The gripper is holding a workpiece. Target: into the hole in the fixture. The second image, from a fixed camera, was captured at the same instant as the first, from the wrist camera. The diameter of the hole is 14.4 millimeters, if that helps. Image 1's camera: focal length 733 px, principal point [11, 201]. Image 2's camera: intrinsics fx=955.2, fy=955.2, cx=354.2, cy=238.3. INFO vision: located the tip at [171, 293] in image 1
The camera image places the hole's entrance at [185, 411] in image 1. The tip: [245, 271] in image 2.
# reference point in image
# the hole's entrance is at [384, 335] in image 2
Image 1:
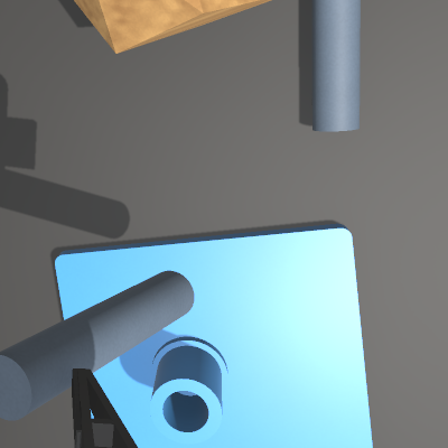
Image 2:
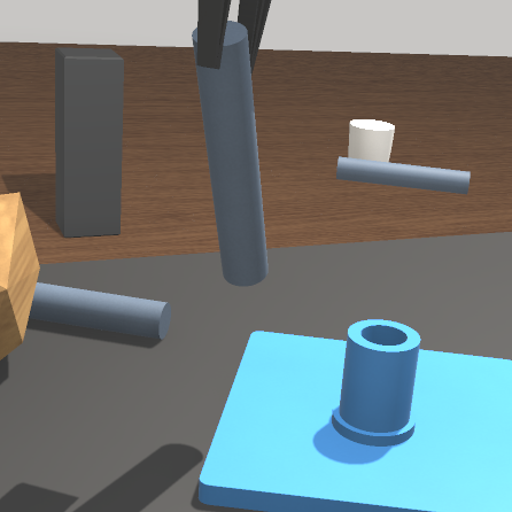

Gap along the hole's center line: 14.8 mm
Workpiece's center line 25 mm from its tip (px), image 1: [131, 316]
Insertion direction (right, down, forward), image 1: [0.27, -0.20, 0.94]
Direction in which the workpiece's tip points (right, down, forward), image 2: [0.01, 0.77, 0.64]
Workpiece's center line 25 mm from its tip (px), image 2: [238, 206]
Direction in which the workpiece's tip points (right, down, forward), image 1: [0.60, -0.14, 0.79]
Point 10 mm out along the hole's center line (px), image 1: [184, 426]
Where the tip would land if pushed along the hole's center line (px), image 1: [174, 278]
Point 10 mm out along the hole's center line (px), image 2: [387, 305]
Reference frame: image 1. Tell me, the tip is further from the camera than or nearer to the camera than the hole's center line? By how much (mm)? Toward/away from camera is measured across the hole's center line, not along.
Nearer, 43.3 mm
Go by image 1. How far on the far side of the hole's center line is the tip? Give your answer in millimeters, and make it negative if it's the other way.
-43.3
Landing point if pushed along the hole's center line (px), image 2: [242, 315]
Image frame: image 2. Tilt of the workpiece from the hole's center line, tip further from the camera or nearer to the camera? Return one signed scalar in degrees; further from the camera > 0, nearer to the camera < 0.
21
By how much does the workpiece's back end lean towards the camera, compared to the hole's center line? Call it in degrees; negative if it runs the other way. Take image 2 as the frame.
21
